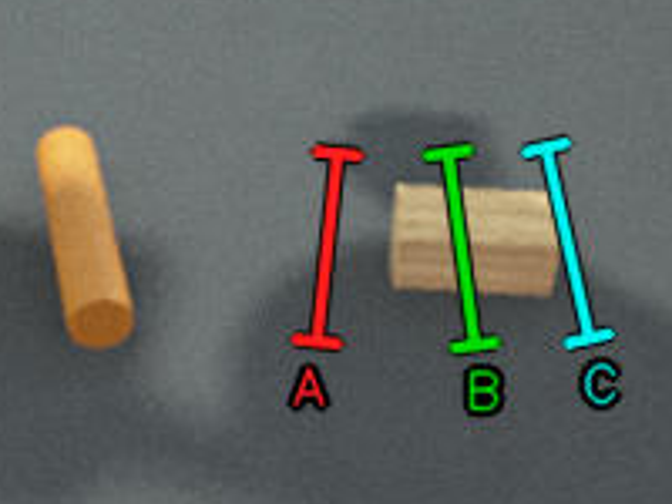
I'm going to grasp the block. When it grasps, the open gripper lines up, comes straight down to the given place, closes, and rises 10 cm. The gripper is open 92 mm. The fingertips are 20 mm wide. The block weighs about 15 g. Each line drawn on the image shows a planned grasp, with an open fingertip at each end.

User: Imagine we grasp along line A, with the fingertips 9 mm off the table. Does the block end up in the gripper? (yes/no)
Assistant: no
